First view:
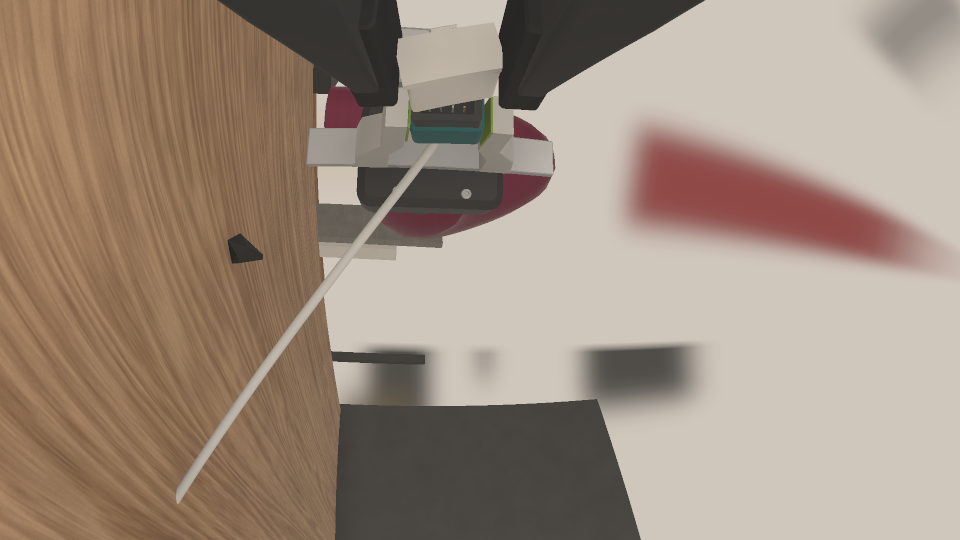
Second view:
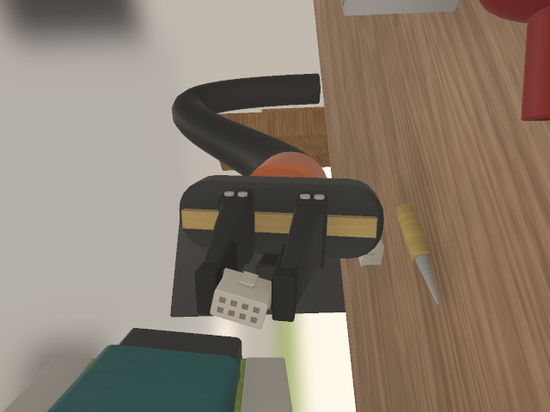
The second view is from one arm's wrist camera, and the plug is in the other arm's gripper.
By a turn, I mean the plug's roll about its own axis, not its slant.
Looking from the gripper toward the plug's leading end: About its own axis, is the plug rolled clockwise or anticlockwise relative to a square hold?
Anticlockwise
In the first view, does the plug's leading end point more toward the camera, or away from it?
Away
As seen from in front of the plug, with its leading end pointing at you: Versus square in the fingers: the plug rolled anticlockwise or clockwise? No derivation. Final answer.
Clockwise
